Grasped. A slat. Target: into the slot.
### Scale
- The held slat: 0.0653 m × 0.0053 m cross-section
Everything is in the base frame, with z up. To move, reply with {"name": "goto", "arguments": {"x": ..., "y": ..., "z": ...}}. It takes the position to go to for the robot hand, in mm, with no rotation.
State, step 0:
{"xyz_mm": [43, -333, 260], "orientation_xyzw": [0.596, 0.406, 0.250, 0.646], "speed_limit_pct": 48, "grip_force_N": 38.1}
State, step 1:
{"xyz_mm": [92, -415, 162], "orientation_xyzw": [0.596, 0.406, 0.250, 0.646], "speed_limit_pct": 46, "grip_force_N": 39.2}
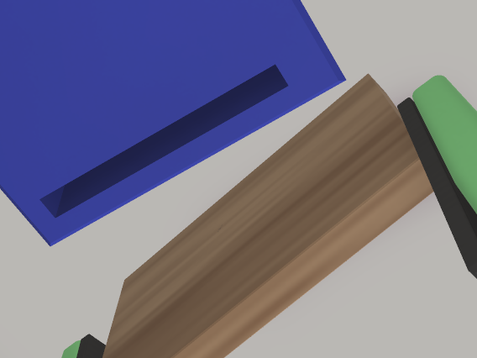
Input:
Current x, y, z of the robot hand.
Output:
[92, -415, 162]
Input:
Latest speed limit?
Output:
46%
